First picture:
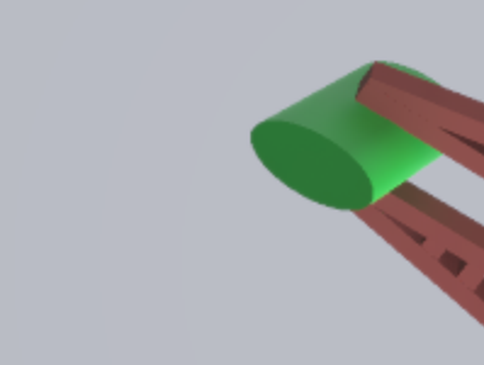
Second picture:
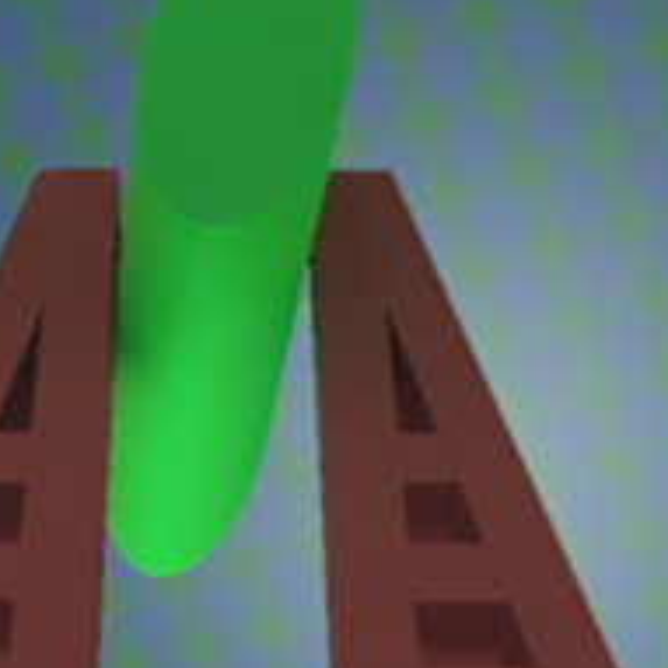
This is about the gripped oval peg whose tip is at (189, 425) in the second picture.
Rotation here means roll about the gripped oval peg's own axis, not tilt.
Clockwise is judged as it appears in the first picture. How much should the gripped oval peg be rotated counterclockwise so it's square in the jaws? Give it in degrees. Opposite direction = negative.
-13
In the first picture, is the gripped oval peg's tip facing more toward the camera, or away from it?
Toward
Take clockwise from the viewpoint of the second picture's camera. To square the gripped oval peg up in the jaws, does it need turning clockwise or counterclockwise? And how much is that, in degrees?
Counterclockwise, 13 degrees
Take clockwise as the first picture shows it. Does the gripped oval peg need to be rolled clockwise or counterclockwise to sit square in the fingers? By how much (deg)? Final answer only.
Clockwise, 13 degrees
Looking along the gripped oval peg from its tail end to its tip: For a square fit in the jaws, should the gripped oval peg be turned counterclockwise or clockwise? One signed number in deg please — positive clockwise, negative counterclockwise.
-13
